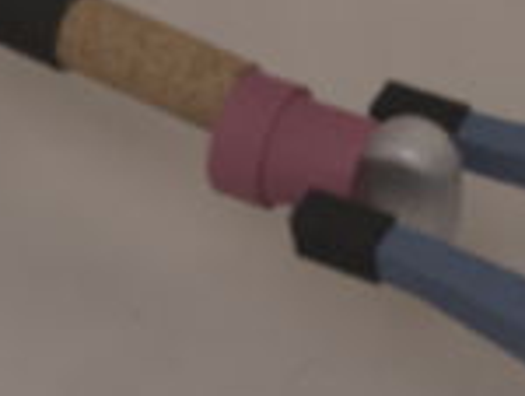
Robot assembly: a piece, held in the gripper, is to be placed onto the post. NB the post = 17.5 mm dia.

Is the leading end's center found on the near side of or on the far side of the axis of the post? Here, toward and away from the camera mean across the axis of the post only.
Near side
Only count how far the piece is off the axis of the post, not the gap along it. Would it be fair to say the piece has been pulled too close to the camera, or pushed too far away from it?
pulled
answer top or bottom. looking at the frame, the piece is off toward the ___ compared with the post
bottom
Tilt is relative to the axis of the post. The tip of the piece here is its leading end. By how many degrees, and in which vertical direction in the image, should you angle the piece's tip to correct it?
5° up
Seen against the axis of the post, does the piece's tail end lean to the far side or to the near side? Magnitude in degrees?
1° to the far side
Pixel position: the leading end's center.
(236, 131)
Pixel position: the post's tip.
(241, 101)
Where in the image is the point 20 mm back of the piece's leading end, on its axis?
(321, 160)
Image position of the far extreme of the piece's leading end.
(256, 140)
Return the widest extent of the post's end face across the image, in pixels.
82
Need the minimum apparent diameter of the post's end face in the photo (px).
30
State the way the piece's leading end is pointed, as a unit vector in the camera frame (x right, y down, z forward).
[-0.91, -0.32, 0.27]
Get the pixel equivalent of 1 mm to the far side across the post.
1.7
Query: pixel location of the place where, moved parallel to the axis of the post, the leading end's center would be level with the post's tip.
(223, 125)
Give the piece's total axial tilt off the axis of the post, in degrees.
5
